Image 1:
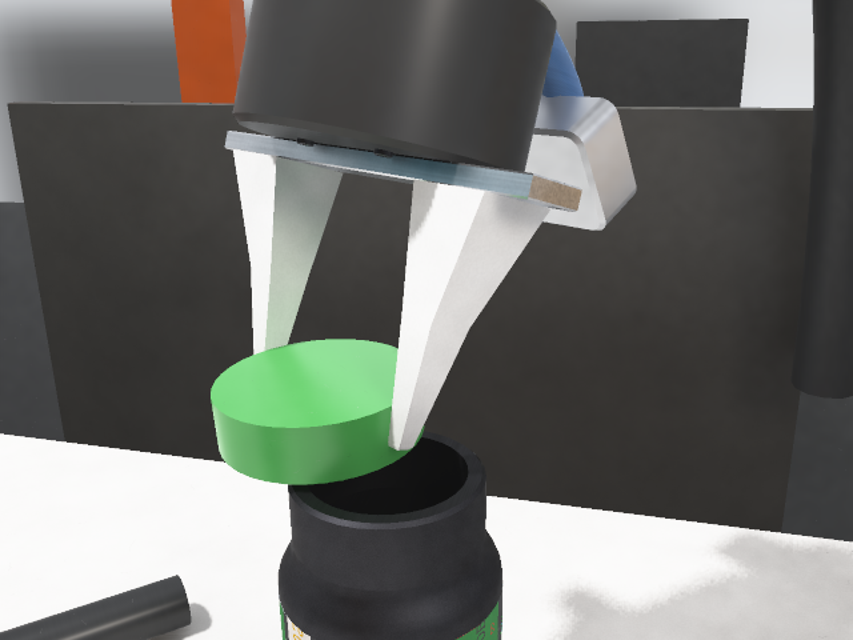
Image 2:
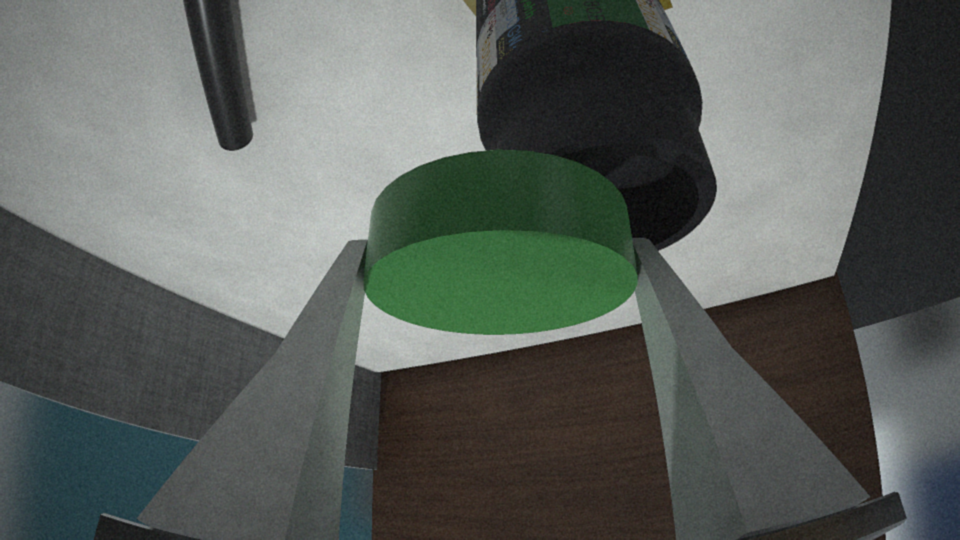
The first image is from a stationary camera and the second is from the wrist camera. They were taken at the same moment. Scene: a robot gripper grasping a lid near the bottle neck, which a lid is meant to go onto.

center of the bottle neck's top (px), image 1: (387, 471)
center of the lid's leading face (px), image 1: (322, 431)
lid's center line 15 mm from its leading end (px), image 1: (317, 384)
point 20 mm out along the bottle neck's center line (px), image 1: (384, 404)
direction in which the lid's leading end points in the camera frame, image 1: [0.06, 0.93, 0.35]
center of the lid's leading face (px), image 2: (499, 228)
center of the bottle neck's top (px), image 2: (610, 214)
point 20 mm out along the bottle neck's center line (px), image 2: (622, 289)
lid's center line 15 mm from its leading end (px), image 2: (500, 287)
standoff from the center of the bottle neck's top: 3.2 mm
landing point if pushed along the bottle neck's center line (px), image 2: (498, 217)
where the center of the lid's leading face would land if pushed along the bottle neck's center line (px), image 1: (323, 440)
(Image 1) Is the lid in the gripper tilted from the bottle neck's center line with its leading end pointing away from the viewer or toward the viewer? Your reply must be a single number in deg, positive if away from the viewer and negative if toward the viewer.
1
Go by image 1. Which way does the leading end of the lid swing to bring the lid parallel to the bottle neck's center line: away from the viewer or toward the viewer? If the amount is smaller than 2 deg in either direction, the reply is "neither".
neither
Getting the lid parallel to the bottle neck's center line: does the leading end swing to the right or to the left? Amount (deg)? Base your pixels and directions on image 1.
left, 2 deg
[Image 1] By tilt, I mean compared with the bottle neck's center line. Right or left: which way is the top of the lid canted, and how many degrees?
Left, 2 degrees
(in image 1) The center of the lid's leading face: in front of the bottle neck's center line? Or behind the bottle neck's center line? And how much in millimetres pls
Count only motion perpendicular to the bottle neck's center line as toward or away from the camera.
behind, 20.6 mm
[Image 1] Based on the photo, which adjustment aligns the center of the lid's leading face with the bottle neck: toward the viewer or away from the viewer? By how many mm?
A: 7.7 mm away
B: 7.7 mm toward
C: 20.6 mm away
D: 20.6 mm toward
D
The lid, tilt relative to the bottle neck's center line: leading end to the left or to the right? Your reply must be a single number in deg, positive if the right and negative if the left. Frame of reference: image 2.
1
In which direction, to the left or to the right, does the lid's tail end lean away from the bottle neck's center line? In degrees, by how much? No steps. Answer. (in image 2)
left, 1 deg
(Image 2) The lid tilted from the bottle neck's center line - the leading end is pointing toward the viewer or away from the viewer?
toward
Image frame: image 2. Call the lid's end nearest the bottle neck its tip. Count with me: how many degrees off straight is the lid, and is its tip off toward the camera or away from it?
3 degrees, toward the camera.
